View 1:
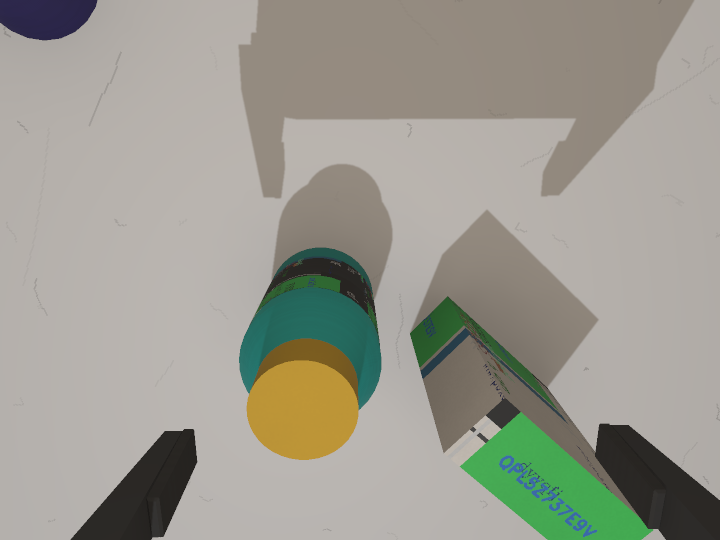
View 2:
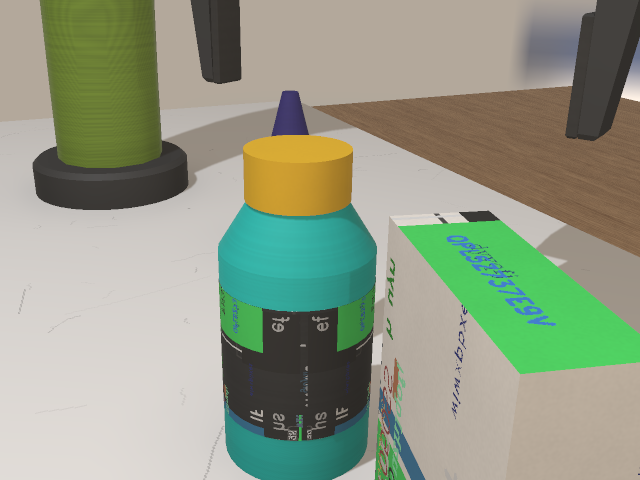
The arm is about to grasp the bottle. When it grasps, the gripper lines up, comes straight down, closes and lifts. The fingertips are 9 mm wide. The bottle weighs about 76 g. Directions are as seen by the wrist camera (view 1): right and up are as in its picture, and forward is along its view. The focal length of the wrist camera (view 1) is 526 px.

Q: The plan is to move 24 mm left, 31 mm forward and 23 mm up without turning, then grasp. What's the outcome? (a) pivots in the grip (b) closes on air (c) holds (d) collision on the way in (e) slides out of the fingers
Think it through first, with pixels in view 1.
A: Open fingertips: [146, 328] and [463, 325]
Their height above the table: 67 mm
Way in: clear.
The fingers overlap it by 22 mm from their tips.
They meet a corner or a slope.
That's too steep for friction to hold.
Answer: e

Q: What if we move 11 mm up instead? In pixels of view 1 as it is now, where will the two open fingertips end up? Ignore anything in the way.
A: [196, 394] and [596, 389]

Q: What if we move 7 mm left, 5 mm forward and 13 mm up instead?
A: [171, 382] and [554, 377]

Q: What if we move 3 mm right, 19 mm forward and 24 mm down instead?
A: [228, 513] and [573, 507]

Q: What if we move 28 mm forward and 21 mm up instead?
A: [228, 334] and [552, 331]
